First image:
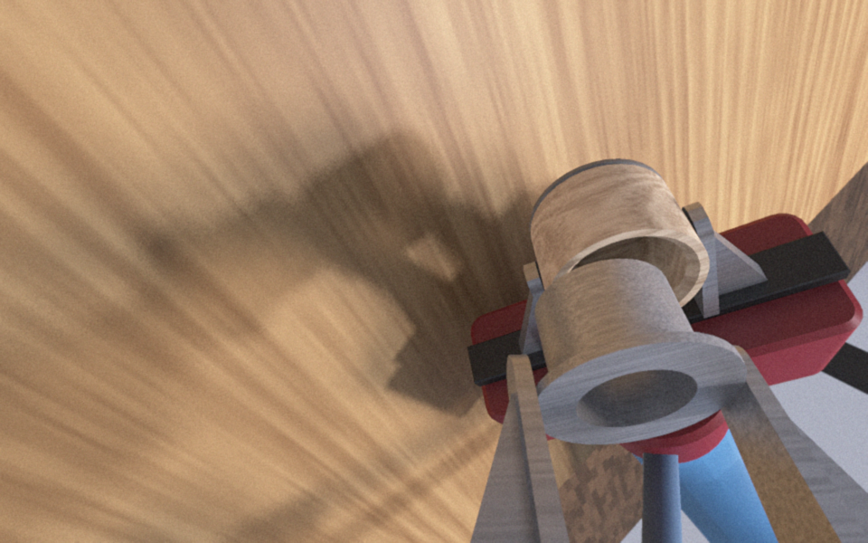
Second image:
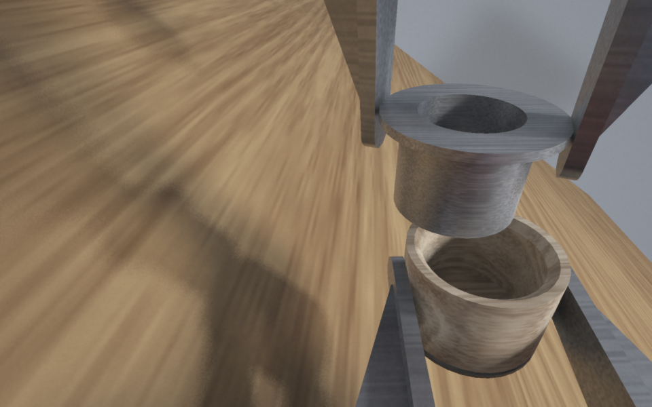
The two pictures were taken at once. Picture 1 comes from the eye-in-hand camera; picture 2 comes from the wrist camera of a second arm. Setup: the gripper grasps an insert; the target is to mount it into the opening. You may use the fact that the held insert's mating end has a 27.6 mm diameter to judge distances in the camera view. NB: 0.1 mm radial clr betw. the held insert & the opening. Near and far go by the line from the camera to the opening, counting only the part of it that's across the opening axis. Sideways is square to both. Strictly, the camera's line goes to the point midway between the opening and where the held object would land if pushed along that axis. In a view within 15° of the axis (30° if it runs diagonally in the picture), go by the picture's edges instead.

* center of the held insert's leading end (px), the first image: [599, 304]
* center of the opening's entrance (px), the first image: [626, 287]
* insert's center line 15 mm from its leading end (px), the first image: [622, 365]
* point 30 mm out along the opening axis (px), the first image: [676, 407]
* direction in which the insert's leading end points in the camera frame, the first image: [-0.05, -0.74, 0.68]
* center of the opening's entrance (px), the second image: [483, 247]
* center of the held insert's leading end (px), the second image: [451, 200]
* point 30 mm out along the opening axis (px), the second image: [517, 127]
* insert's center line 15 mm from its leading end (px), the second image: [463, 144]
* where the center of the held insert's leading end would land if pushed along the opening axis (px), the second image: [446, 227]
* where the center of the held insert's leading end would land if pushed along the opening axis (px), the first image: [589, 276]
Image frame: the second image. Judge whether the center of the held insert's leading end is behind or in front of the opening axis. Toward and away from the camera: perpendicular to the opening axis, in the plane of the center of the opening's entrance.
behind
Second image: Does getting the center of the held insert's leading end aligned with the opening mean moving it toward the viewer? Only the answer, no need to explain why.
yes
